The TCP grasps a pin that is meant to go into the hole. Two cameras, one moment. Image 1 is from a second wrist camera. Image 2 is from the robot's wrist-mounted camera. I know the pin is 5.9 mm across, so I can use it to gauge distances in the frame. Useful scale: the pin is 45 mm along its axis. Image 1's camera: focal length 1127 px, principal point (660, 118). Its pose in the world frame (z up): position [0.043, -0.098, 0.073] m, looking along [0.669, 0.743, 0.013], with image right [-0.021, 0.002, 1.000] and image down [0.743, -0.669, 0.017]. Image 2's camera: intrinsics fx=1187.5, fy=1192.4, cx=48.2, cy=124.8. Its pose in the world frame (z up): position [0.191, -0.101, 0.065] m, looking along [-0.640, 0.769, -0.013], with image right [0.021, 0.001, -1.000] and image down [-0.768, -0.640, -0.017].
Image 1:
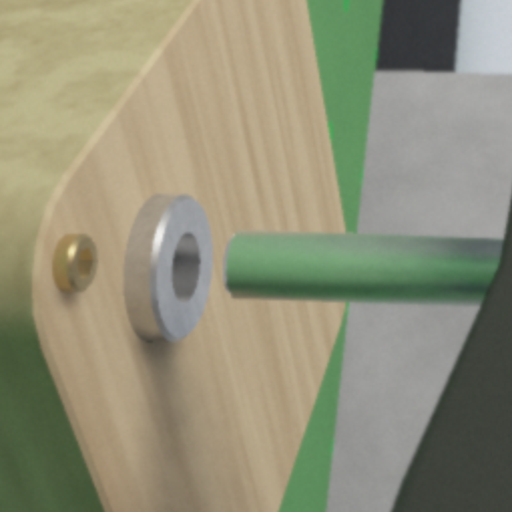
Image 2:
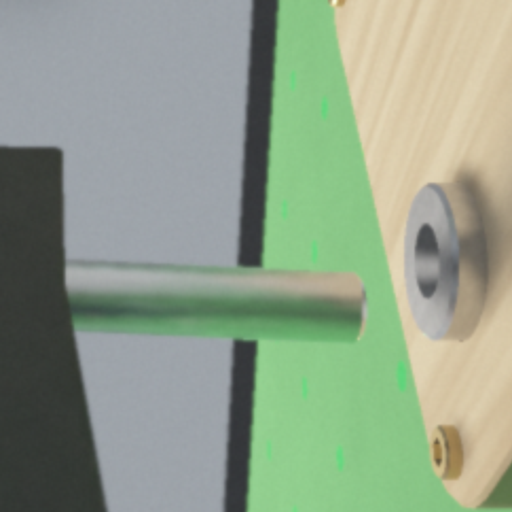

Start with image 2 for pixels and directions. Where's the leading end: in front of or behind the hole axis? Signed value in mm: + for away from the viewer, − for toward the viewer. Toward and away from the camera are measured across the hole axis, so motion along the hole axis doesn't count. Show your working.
Image 2: leading end at (358, 308), hole at (426, 260)
Image 1: leading end at (232, 263), hole at (186, 267)
Let g be the gap along the axis, d the offset away from image 2's camera, and s the offset downward in image 2
s ≈ 4.0 mm
In image 2 it looks 5.5 mm out along the axis: 0.95 g + 0.32 d - 0.01 s = 5.5
In image 1 it looks -0.4 mm across the axis (down is positive): -0.99 d + 0.12 s = -0.4
Solving: g = 5.5 mm, d = 0.9 mm
Answer: 0.9
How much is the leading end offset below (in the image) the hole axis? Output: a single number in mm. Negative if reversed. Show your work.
Leading end at (358, 308), hole at (426, 260)
Gap along the axis ≈ 5.5 mm
Pushed straight in, it lands at (424, 309)
Its miss has a component of 48.6 px toward the bottom of the picture
Scale that way ≈ 12.25 px/mm
Offset = 48.6 / 12.25 = 4.0 mm
Answer: 4.0
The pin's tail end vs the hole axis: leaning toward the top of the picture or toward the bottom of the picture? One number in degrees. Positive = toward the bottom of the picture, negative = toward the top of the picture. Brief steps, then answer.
Leading end at (358, 308)
20 mm back along its center line: (117, 297)
If it were straight, that would be at (116, 304)
The difference has a component of 7.6 px toward the top of the picture
At about 12.31 px/mm, that's 7.6 / 12.31 = 0.6 mm
Its tail end leans asin(0.6 / 20) = 2° that way, so its leading end points toward the bottom of the picture
Answer: -2
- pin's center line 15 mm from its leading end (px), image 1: (410, 269)
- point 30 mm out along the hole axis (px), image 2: (63, 255)
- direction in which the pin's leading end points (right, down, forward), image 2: [1.00, 0.05, 0.03]
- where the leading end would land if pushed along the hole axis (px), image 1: (167, 262)
